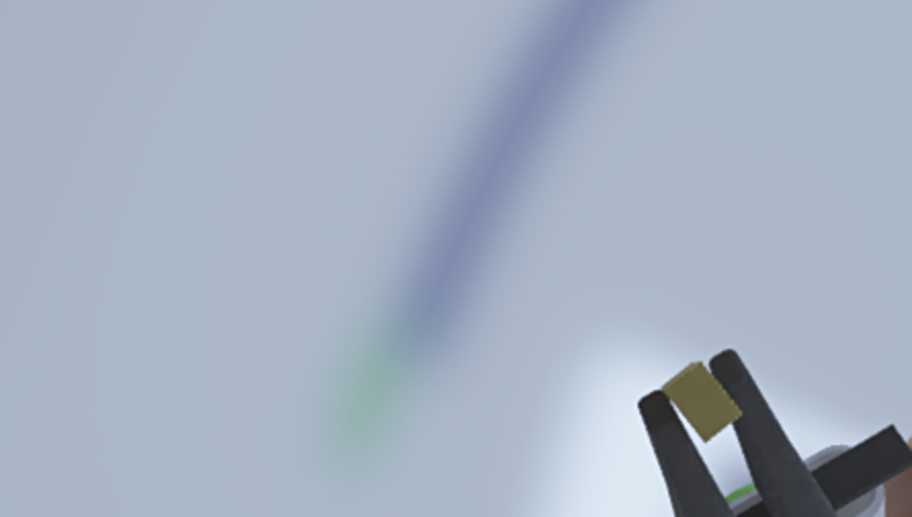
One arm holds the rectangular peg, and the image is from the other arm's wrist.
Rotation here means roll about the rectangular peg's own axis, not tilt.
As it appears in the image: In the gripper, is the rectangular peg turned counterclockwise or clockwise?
Counterclockwise
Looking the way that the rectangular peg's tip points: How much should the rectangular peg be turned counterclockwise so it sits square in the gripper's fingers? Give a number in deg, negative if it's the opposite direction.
9
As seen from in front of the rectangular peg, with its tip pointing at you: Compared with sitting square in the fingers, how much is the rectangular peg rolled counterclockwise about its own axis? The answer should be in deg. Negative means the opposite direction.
9
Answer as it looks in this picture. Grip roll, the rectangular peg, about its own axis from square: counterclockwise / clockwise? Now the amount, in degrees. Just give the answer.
9 degrees counterclockwise
